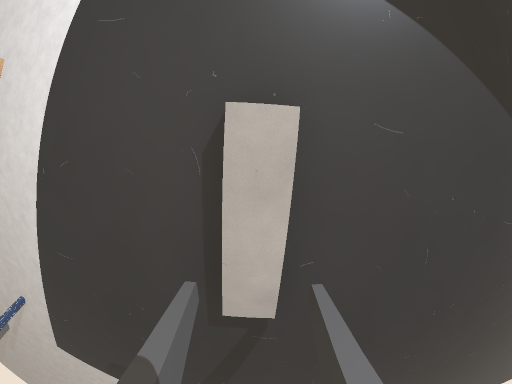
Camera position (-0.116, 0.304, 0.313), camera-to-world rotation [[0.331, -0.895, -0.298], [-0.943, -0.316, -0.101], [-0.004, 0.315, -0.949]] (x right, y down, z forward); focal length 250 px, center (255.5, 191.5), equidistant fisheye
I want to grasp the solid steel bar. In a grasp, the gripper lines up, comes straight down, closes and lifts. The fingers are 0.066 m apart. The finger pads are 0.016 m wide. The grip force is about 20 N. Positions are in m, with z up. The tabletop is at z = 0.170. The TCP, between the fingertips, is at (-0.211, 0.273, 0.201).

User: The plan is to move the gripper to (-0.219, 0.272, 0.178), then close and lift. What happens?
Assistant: It swings in the fingers, since they grip too far from its center of mass.

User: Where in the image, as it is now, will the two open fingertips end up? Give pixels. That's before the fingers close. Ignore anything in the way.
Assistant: (202, 278) and (298, 280)

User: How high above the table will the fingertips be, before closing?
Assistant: 0.008 m

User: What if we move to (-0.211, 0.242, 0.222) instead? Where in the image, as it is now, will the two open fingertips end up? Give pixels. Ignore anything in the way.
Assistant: (245, 331) and (361, 325)

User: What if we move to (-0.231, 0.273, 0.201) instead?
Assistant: (191, 312) and (294, 315)

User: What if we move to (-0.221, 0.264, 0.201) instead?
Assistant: (208, 306) and (314, 307)

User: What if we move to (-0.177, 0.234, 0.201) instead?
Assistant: (279, 267) and (386, 262)

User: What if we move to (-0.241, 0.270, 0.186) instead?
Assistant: (196, 306) and (289, 309)

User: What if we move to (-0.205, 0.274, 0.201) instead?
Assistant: (197, 284) and (310, 286)
